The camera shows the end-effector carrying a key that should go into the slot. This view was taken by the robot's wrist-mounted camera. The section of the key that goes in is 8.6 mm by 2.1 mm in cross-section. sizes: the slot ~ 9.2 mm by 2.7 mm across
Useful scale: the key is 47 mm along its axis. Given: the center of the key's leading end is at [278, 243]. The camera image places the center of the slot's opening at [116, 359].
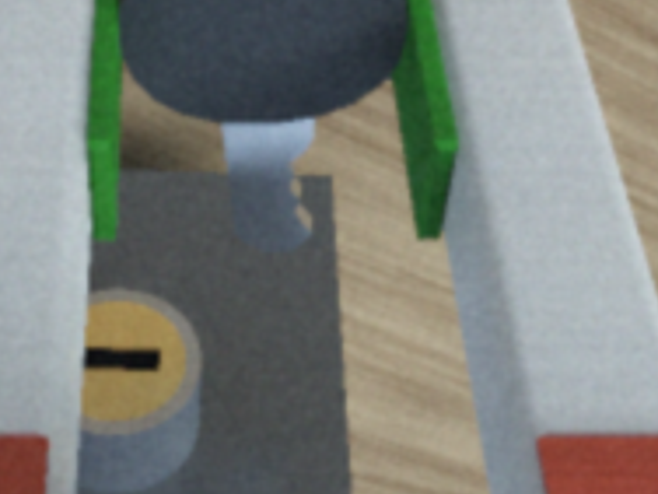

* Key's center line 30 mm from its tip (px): [264, 54]
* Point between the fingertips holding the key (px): [258, 22]
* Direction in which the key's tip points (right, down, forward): [0.10, 0.66, 0.74]
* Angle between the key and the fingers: 84.1°
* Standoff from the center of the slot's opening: 0.97 cm
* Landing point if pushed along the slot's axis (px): [273, 299]
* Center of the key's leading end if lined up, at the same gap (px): [114, 303]

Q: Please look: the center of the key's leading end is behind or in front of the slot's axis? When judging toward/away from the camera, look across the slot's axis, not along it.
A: Behind

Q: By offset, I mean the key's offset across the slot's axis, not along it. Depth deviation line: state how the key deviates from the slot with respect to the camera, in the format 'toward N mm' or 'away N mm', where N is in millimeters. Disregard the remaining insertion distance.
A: away 8.3 mm

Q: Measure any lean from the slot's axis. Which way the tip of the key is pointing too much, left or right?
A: It points too much to the right.

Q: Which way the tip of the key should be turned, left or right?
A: It should be turned to the left.

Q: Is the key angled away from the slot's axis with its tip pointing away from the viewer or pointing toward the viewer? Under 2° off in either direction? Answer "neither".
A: Away

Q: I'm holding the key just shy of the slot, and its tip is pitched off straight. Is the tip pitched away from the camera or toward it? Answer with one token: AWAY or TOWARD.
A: AWAY

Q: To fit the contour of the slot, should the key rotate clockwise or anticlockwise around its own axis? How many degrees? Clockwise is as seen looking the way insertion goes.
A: Clockwise, 1.7°

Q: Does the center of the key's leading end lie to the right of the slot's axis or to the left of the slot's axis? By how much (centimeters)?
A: Right, 1.64 cm

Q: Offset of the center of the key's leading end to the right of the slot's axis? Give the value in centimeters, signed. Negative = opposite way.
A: +1.64
